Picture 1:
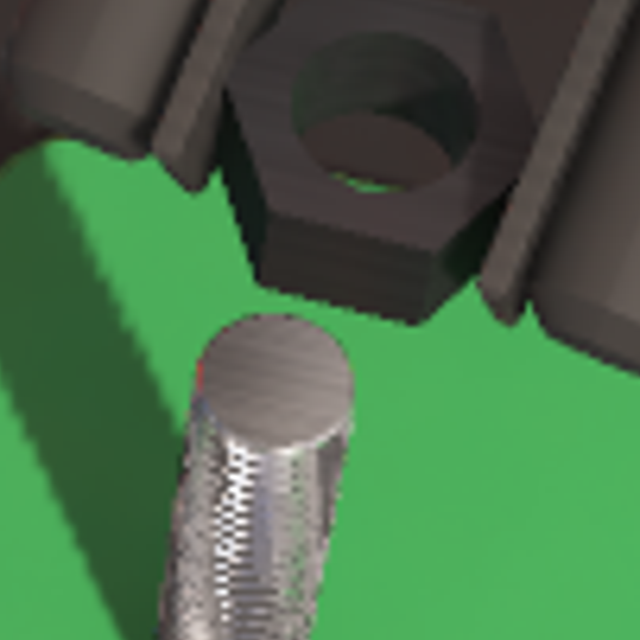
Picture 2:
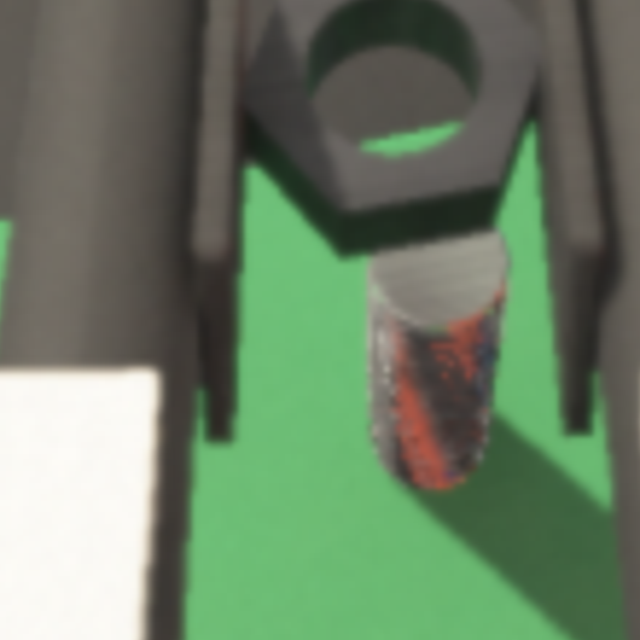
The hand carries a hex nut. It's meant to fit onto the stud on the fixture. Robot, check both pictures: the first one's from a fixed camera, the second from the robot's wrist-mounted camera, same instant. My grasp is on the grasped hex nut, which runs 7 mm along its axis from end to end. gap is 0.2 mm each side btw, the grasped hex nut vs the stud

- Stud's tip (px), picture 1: (276, 380)
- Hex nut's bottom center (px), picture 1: (368, 192)
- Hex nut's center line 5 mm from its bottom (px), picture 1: (380, 132)
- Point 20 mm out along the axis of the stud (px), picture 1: (315, 156)
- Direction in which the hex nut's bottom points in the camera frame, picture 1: [-0.07, 0.59, 0.81]
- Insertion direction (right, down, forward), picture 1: [-0.07, 0.59, 0.81]
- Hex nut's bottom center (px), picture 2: (392, 125)
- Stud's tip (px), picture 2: (439, 260)
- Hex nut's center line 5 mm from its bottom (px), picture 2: (393, 84)
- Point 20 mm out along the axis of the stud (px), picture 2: (448, 117)
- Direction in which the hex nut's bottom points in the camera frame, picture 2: [-0.03, 0.53, 0.84]
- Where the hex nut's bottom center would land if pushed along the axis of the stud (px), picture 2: (389, 260)
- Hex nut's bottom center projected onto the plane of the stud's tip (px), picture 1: (329, 402)

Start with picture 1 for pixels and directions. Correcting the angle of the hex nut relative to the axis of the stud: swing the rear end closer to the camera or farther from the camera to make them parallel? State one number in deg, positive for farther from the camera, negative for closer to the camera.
0

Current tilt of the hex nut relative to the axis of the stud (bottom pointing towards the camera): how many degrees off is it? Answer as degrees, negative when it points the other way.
0

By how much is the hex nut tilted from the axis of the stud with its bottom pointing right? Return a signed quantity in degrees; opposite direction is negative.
0
